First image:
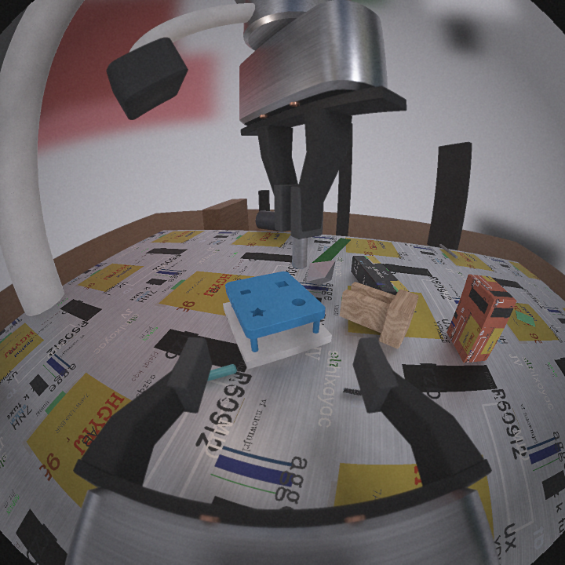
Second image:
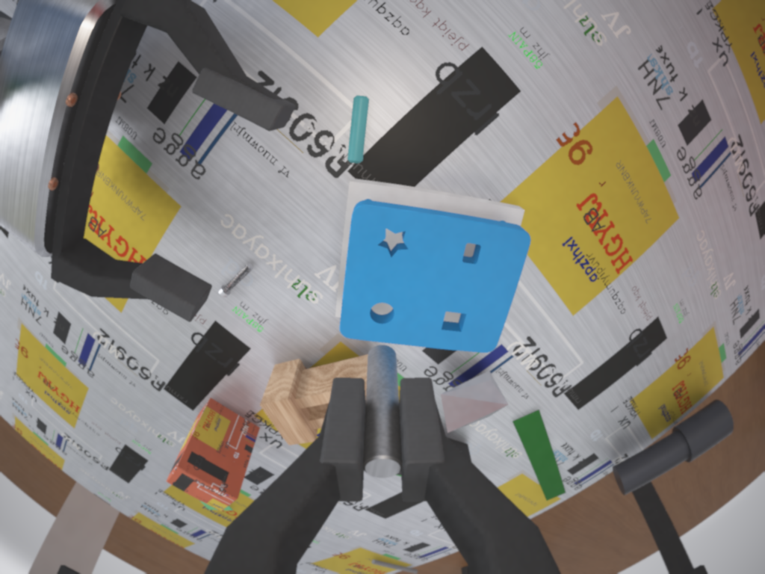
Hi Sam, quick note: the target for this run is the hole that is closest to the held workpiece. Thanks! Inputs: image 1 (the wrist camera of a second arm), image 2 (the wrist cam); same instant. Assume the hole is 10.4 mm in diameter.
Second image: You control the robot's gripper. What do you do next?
It's lined up and straight, so guide it straight in.
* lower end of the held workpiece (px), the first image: (299, 266)
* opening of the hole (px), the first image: (298, 302)
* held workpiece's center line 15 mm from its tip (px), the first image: (299, 245)
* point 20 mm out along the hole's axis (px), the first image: (299, 278)
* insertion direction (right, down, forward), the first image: [0.01, 0.88, 0.47]
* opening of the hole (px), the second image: (382, 313)
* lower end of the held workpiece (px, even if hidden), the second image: (382, 355)
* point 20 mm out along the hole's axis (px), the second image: (382, 340)
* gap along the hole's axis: 29.3 mm
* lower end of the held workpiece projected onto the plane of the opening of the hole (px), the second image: (382, 313)
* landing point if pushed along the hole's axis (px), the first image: (298, 302)
